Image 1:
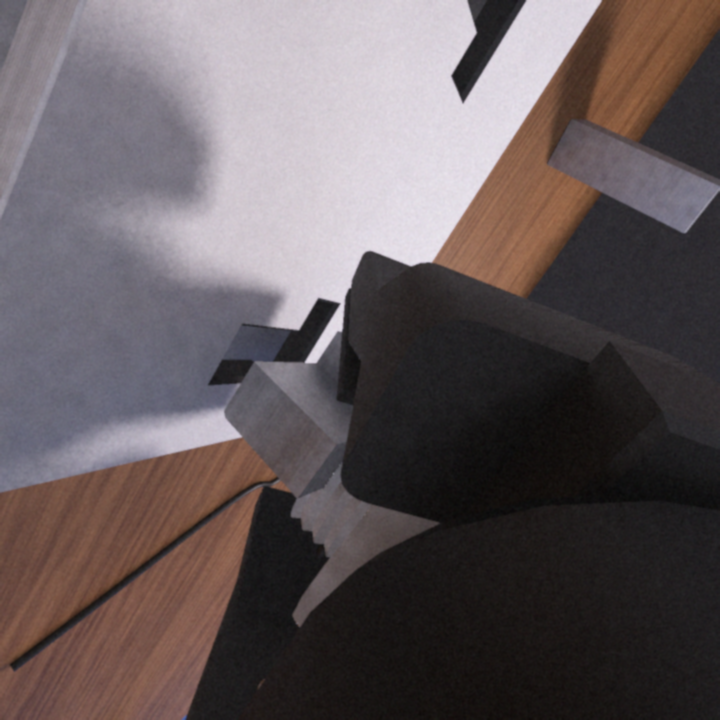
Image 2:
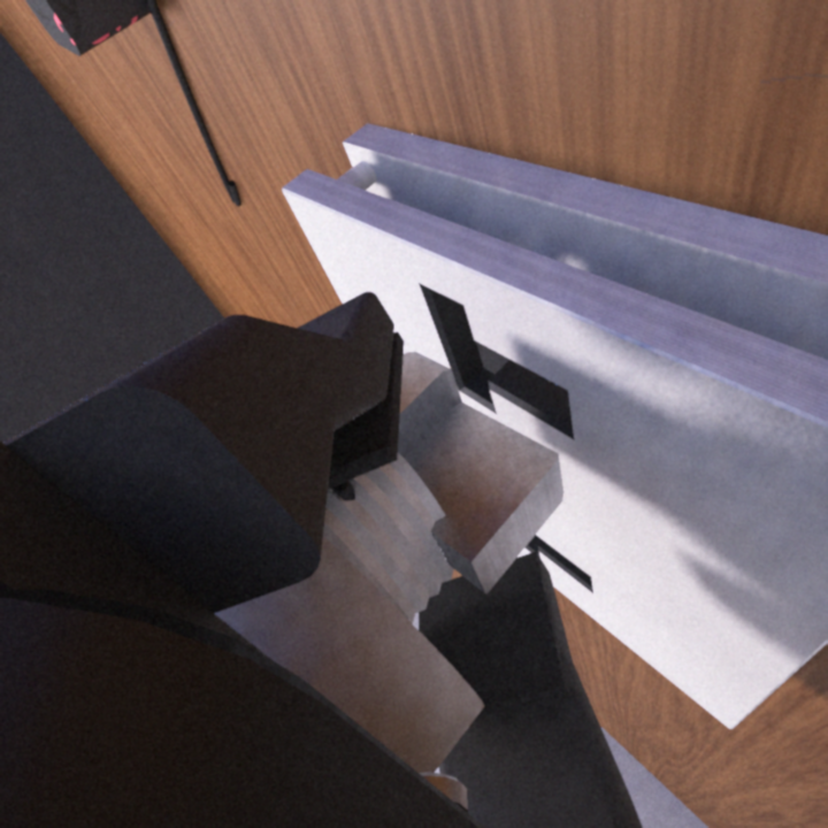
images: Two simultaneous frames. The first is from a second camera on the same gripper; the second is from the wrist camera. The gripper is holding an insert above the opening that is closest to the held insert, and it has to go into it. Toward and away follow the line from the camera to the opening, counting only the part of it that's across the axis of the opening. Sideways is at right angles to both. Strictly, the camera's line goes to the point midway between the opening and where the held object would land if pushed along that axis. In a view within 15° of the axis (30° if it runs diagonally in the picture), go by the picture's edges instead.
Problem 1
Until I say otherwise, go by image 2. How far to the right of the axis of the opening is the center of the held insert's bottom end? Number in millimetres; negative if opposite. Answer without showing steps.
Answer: +6.1
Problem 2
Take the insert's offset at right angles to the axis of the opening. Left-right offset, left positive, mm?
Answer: -6.1 mm
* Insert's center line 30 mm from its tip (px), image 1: [402, 500]
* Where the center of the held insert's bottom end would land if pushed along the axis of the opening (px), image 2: [532, 395]
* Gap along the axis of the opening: 9.8 mm
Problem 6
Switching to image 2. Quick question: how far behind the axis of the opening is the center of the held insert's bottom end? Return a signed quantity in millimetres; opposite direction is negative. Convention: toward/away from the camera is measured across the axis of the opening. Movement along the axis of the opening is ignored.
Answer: -3.7
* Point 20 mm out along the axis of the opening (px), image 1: [342, 414]
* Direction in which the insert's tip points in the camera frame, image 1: [-0.69, -0.61, 0.38]
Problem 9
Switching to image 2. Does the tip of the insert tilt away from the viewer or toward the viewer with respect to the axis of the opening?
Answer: Away
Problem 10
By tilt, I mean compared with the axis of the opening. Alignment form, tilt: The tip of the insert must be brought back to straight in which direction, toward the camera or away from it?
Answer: The tip must be brought back 4° toward the camera.
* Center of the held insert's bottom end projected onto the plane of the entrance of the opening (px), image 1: [251, 354]
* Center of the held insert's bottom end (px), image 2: [493, 435]
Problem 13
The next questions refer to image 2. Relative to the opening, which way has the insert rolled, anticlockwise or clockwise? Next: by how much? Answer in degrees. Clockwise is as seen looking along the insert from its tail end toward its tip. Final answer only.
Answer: Anticlockwise, 1°
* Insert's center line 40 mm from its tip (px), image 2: [311, 632]
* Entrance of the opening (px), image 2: [499, 376]
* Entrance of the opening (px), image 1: [272, 355]
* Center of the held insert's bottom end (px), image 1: [286, 384]
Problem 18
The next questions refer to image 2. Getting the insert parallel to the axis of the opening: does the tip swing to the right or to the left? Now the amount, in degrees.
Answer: Right, 1°
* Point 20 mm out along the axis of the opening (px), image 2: [419, 456]
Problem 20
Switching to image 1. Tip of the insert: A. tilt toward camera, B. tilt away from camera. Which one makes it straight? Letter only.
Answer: A
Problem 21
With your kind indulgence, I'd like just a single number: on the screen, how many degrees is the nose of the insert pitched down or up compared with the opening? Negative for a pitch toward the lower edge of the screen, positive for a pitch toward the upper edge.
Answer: +4°
